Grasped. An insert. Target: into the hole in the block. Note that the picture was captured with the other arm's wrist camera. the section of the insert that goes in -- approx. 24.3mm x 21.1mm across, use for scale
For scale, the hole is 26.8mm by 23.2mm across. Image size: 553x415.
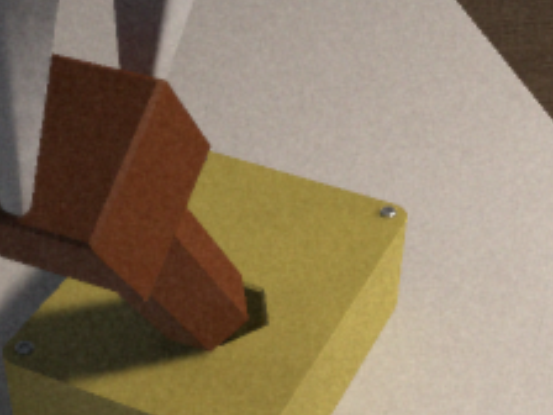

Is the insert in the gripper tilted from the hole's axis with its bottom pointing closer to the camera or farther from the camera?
Farther

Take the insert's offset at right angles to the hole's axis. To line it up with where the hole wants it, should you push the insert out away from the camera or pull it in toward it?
Push out

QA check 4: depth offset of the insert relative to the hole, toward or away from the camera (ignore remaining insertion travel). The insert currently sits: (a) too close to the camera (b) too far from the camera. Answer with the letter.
a

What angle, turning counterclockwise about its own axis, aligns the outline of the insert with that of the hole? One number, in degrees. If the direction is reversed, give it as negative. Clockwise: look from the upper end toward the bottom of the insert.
0

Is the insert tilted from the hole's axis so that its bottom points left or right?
Right

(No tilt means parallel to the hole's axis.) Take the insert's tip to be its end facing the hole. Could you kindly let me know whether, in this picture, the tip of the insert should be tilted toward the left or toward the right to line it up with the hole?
The tip should be tilted toward the left.
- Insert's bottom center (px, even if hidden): [205, 307]
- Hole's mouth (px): [217, 308]
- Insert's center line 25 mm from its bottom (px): [172, 272]
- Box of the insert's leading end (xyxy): [165, 266, 246, 349]
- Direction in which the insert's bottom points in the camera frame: [0.24, 0.30, 0.92]
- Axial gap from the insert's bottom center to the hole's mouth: 6.0 mm
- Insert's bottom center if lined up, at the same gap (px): [217, 290]
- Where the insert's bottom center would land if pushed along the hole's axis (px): [205, 324]
